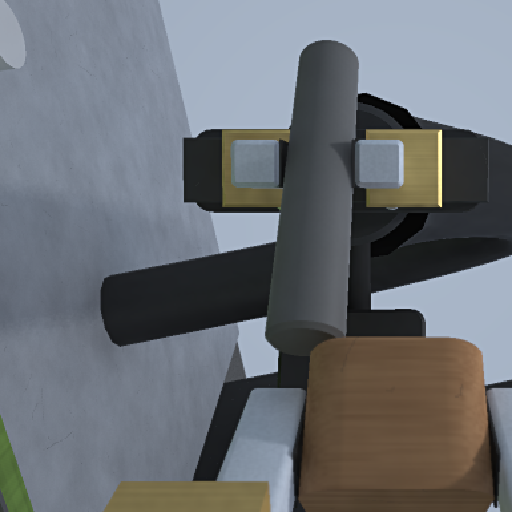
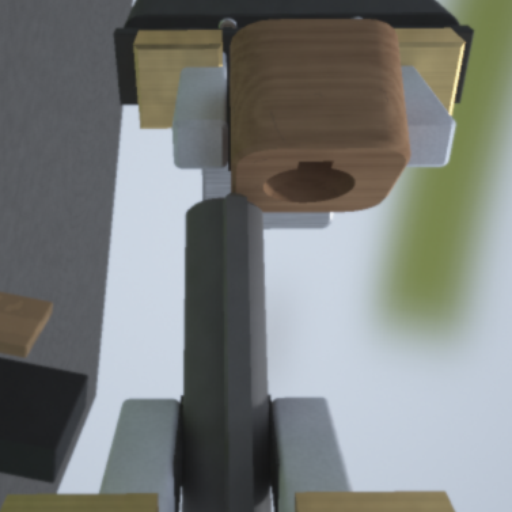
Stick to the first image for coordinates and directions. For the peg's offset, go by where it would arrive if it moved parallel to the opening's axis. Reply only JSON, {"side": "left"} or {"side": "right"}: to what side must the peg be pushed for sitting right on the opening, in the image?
{"side": "right"}
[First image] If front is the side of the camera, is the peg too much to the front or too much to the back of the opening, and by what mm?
Too much to the front, 4.7 mm.
